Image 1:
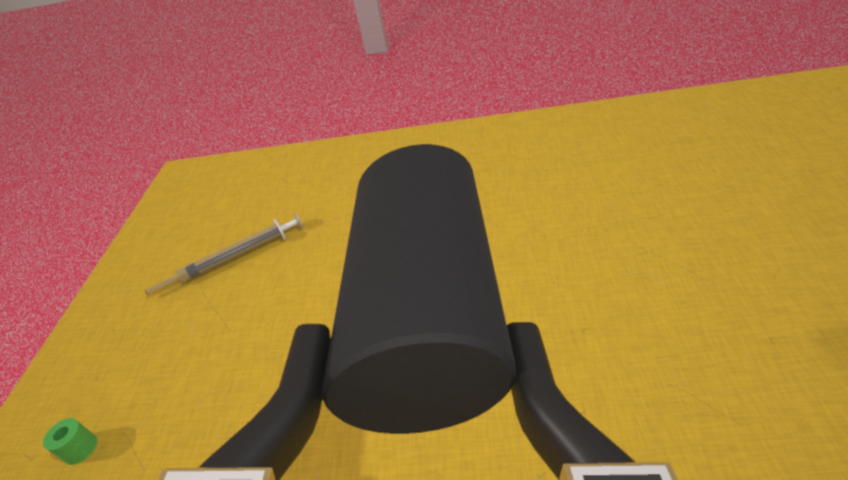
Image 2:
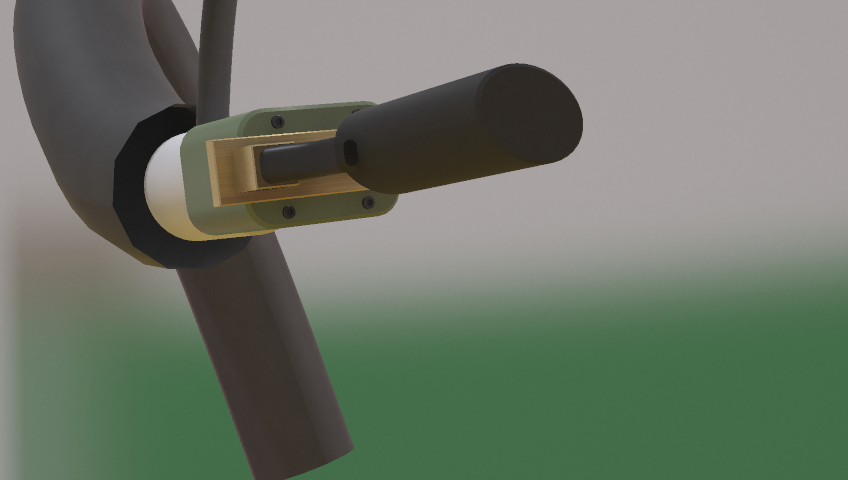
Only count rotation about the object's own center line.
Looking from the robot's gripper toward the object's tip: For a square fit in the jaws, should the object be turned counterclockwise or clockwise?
clockwise
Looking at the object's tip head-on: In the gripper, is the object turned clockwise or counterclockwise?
clockwise
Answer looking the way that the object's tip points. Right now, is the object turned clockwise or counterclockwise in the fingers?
counterclockwise
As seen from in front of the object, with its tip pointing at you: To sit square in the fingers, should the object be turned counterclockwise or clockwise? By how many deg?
17° counterclockwise
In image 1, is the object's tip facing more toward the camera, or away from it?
away
